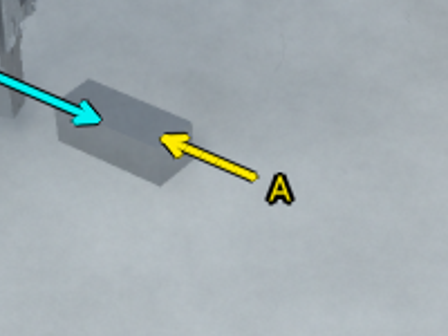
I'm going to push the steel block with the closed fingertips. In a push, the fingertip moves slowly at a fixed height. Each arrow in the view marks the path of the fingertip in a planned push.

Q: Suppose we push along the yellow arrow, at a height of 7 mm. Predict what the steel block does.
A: It slides, and turns counterclockwise by about 20° (seen from above).
